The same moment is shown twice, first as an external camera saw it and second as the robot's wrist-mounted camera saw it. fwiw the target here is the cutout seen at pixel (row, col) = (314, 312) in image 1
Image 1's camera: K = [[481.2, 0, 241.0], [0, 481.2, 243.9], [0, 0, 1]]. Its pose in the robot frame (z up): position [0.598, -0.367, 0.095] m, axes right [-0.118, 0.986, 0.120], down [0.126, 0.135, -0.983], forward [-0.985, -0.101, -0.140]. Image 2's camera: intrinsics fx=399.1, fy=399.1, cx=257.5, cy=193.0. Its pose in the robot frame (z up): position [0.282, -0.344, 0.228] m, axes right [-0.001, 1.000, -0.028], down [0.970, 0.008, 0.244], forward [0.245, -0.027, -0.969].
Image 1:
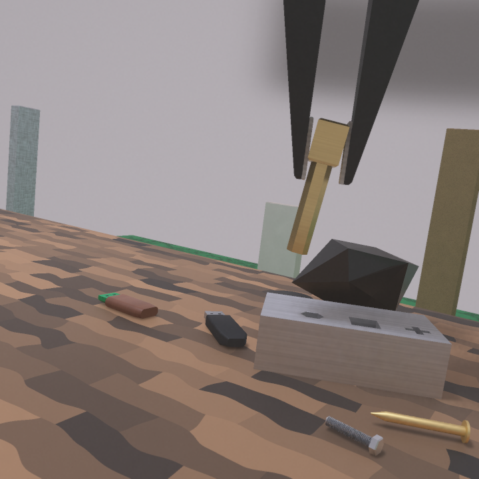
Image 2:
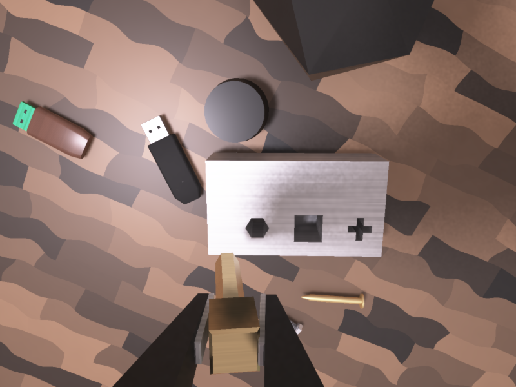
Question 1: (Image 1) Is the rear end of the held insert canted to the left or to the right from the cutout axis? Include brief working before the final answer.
Tip at (296, 251)
50 mm back along its center line: (324, 154)
If it were straight, that would be at (310, 152)
The difference has a component of 14.1 px to the right
At about 2.06 px/mm, that's 14.1 / 2.06 = 6.8 mm
Its rear end leans asin(6.8 / 50) = 8° that way, so its tip points to the left
=> right

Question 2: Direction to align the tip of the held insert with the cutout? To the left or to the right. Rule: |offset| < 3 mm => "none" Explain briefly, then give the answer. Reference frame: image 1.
Tip at (296, 251), cutout at (312, 314)
Gap along the axis ≈ 32.6 mm
Pushed straight in, it lands at (288, 313)
Its miss has a component of 24.2 px to the left
Scale that way ≈ 1.95 px/mm
Offset = 24.2 / 1.95 = 12.4 mm
=> right

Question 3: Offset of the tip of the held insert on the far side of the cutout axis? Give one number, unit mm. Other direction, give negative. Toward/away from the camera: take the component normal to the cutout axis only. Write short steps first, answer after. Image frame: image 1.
Image 1: tip at (296, 251), cutout at (312, 314)
Image 2: tip at (227, 262), cutout at (257, 228)
Let g be the gap along the axis, d the offset away from image 1's camera, and s the offset to the right in image 1
s ≈ -12.4 mm
In image 1 it looks 29.9 mm out along the axis: 0.97 g + 0.26 d + 0.01 s = 29.9
In image 2 it looks 16.6 mm out along the axis: 0.33 g - 0.94 d - 0.04 s = 16.6
Solving: g = 32.5 mm, d = -5.7 mm
=> -5.7
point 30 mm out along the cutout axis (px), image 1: (320, 258)
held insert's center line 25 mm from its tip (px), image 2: (229, 288)
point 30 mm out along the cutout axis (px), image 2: (255, 249)
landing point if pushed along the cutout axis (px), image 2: (233, 237)

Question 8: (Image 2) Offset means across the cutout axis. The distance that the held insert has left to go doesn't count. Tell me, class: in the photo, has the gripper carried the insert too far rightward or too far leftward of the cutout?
It has carried it too far leftward.

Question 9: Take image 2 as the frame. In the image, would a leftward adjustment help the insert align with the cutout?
No
